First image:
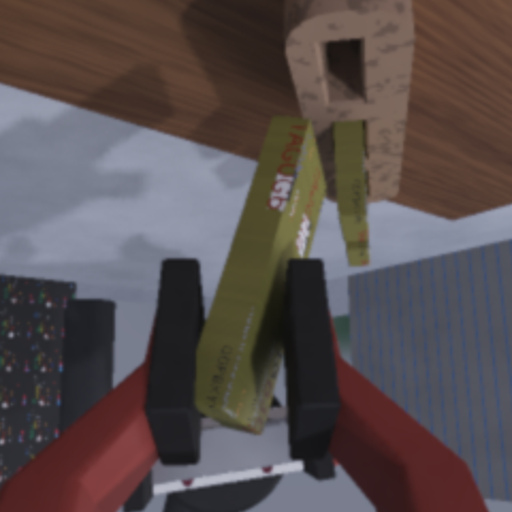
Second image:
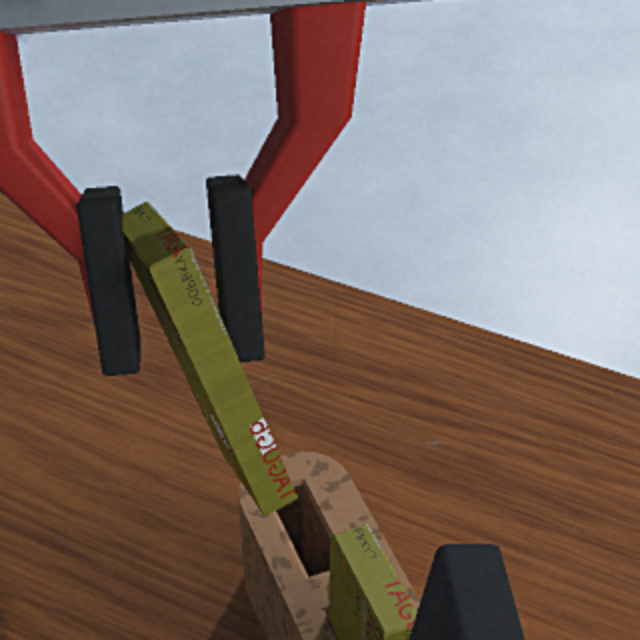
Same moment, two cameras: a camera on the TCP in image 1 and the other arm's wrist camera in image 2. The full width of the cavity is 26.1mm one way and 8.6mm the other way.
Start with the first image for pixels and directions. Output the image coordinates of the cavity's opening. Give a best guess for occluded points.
[343, 76]
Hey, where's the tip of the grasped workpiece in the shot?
[302, 153]
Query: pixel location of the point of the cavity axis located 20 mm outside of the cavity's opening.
[347, 157]
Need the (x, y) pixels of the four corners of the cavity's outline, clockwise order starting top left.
[318, 44], [360, 40], [363, 102], [329, 105]
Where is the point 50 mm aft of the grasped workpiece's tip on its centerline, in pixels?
[239, 371]
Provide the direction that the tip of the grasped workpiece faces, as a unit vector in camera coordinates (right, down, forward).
[0.23, -0.89, 0.39]
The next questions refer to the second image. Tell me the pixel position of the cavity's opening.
[305, 526]
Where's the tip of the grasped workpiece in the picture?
[259, 477]
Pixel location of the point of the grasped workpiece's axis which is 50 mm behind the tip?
[168, 276]
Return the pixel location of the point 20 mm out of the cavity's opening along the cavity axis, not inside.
[305, 467]
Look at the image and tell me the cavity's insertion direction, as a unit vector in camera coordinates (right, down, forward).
[0.02, 0.61, 0.79]
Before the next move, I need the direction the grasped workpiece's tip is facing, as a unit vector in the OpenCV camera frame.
[0.32, 0.67, 0.67]
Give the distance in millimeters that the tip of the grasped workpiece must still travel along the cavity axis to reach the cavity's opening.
18.9 mm
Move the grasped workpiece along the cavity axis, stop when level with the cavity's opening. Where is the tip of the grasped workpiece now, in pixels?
[262, 533]
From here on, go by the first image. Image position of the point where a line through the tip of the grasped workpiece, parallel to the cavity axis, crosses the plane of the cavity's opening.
[300, 76]
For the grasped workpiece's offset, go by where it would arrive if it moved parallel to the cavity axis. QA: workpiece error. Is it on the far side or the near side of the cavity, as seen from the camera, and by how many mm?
Near side, 1.0 mm
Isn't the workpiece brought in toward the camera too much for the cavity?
Yes
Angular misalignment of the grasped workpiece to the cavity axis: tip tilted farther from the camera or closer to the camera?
Farther
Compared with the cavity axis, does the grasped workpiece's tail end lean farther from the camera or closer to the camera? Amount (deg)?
Closer, 12.1 degrees
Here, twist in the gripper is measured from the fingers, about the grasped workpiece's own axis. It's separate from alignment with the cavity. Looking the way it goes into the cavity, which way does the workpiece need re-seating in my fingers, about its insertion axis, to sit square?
Clockwise
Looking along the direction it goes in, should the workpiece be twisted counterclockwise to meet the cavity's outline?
No.
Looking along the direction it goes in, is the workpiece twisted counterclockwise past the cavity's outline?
Yes.
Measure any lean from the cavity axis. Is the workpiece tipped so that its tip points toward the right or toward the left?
Its tip points toward the right.
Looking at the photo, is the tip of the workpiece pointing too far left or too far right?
It's pointing too far right.
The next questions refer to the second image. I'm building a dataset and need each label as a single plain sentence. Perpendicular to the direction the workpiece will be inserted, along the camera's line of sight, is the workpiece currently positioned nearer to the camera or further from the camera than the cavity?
It is positioned nearer to the camera.
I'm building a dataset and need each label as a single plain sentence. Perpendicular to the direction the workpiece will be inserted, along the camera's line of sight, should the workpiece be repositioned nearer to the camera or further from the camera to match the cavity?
It should be repositioned further from the camera.
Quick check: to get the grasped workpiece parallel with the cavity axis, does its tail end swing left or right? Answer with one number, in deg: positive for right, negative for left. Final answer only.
17.3
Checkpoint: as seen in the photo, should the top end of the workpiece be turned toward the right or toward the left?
right
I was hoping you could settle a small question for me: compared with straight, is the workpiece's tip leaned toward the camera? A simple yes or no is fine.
Yes
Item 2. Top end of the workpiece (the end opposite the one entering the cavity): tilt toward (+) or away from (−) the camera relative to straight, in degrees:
-7.7°
